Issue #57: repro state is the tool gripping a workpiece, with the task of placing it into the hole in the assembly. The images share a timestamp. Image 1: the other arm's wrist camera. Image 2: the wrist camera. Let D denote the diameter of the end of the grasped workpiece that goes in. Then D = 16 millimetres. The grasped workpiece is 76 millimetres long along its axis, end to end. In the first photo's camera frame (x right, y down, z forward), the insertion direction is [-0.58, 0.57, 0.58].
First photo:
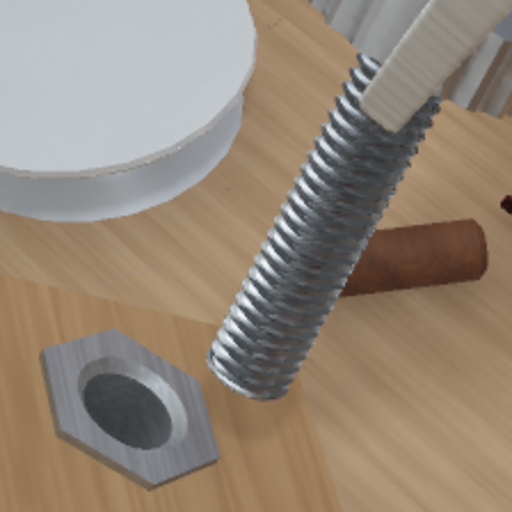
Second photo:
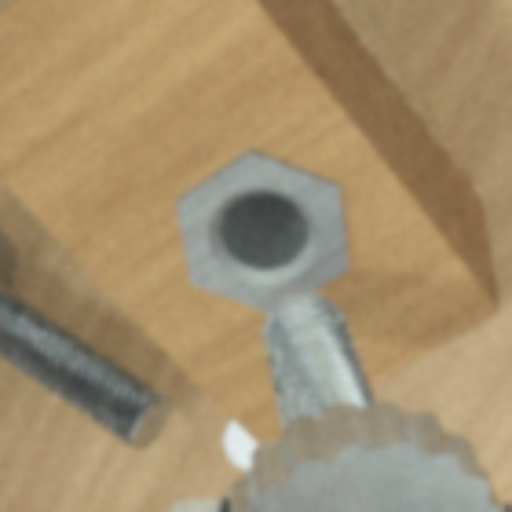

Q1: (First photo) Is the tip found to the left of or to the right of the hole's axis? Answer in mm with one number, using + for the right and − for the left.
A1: 12.6
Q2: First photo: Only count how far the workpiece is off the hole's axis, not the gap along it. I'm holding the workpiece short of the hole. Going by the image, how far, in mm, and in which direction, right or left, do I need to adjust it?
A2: 12.6 mm, left
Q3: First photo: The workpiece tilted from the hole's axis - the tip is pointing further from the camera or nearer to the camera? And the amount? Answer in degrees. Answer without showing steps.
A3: nearer, 9°
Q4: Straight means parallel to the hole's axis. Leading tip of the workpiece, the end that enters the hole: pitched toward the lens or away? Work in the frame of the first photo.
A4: Toward the lens
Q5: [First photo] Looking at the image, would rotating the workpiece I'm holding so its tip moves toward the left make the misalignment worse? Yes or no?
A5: No
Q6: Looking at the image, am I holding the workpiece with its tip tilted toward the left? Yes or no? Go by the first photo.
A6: No
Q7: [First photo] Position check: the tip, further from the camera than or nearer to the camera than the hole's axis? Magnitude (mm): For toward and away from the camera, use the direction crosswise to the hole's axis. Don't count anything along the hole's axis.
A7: further, 8.8 mm
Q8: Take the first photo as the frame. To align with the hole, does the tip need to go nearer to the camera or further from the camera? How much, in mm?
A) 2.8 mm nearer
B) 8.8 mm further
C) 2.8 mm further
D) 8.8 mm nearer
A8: D
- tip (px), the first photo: (245, 376)
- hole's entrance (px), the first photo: (133, 403)
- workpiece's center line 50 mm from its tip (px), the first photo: (373, 130)
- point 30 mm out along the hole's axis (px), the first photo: (216, 289)
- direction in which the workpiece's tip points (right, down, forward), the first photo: [-0.48, 0.74, 0.47]
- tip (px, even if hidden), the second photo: (305, 330)
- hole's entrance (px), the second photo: (263, 237)
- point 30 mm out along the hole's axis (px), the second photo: (249, 321)
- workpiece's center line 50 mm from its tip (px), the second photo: (343, 467)
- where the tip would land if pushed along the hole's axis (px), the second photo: (308, 294)
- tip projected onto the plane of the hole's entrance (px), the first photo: (210, 421)
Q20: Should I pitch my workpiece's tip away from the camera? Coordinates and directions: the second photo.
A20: No.
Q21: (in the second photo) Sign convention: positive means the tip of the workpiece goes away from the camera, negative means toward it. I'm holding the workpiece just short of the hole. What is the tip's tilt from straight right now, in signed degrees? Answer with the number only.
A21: 10
